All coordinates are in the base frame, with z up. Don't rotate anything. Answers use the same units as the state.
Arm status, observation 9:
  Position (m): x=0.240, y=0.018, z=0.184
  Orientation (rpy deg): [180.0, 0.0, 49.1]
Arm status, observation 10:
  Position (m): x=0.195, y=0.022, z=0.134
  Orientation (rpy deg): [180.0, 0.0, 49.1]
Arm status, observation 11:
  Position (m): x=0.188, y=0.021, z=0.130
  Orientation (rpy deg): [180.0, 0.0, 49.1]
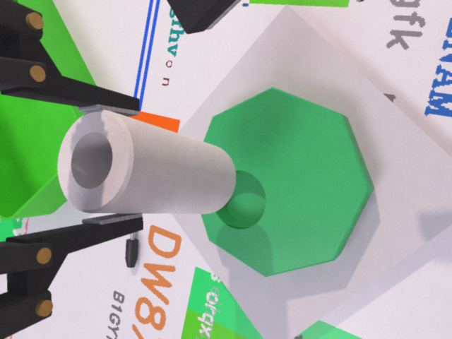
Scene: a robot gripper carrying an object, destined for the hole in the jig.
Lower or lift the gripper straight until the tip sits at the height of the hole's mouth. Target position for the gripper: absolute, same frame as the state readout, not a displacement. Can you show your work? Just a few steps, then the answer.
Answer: Now at x=0.188, y=0.021, z=0.130
Move by x=0.000, y=0.000, z=-0.044
x: 0.188 + 0.000 = 0.188
y: 0.021 + 0.000 = 0.021
z: 0.130 - 0.044 = 0.086
Answer: x=0.188, y=0.021, z=0.086
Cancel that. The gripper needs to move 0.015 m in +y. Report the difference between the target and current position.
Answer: x=0.000, y=0.015, z=0.000
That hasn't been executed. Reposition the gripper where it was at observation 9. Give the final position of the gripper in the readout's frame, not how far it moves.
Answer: x=0.240, y=0.018, z=0.184
